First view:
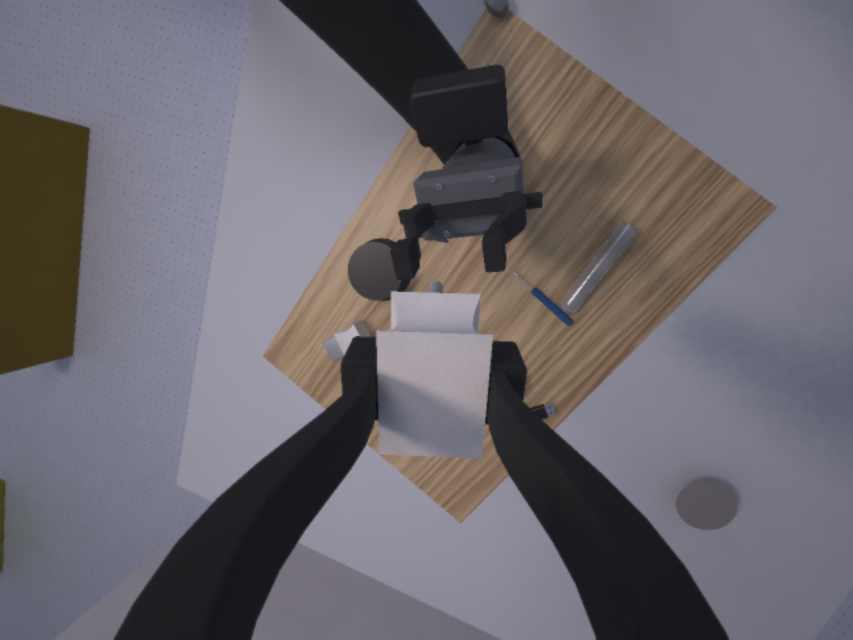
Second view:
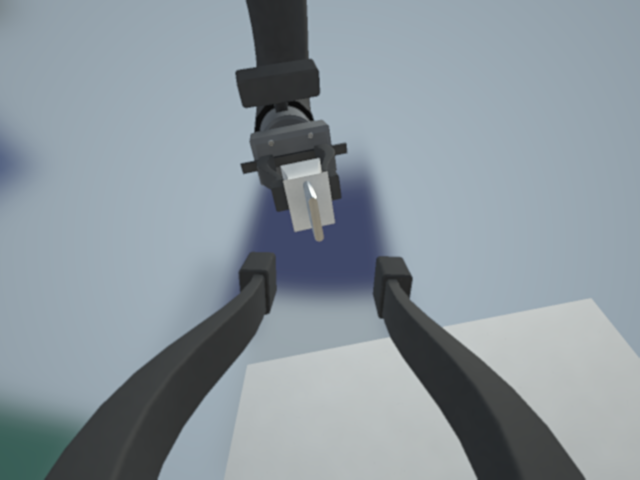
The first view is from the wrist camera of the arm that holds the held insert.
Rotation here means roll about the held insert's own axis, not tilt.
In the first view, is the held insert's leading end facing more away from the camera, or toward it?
Away
